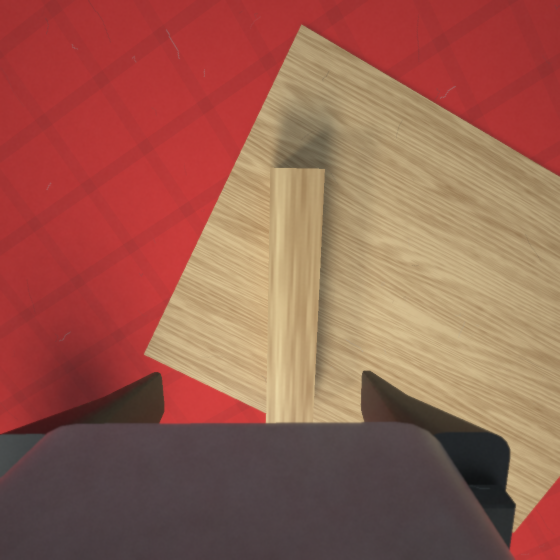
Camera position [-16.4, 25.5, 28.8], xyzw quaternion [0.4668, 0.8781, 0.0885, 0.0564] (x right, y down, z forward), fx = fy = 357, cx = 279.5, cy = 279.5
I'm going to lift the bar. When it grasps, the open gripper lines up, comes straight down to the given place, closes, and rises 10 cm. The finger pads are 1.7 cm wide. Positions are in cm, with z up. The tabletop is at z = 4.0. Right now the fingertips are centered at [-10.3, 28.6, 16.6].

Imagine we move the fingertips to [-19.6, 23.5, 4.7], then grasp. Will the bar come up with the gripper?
No
